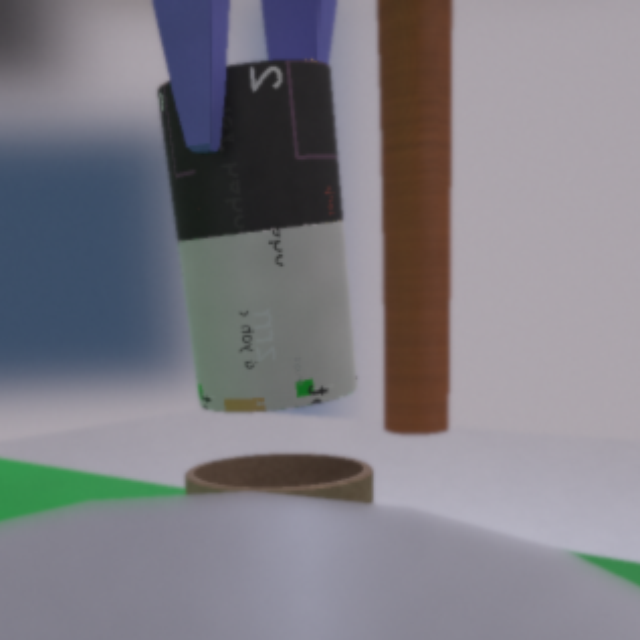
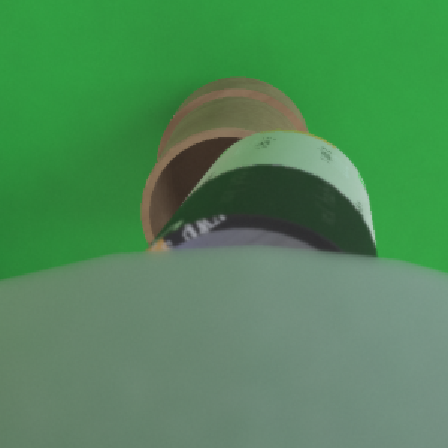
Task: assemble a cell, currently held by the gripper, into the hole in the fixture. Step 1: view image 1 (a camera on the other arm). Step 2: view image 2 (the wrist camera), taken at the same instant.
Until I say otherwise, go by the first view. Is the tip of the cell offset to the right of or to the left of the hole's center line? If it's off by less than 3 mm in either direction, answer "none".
none

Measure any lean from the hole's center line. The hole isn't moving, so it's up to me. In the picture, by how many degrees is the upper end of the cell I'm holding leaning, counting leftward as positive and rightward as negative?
5°

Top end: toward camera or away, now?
toward

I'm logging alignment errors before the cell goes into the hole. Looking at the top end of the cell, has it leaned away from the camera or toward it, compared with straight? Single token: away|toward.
toward

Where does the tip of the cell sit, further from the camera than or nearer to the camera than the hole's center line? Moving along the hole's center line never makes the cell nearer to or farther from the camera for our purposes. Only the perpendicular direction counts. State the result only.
Further

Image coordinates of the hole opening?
(278, 469)

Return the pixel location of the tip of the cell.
(278, 396)

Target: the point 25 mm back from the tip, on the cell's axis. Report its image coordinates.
(264, 273)

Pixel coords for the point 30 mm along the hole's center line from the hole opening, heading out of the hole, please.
(273, 314)

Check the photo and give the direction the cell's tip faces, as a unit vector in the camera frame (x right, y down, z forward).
[0.12, 0.96, 0.27]

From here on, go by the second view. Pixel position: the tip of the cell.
(283, 214)

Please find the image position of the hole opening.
(228, 215)

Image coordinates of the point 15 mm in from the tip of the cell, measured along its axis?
(277, 237)

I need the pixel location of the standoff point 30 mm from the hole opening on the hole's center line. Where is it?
(221, 269)

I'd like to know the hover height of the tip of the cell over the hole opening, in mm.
13.2

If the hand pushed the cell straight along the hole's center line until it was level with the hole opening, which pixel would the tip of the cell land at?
(282, 195)

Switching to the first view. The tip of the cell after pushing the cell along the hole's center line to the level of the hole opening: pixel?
(280, 458)

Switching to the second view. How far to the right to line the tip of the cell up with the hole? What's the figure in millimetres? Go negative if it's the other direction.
-10.9

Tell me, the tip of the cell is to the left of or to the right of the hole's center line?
Right

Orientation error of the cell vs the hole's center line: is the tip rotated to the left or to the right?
Right

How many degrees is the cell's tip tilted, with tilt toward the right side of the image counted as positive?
6°
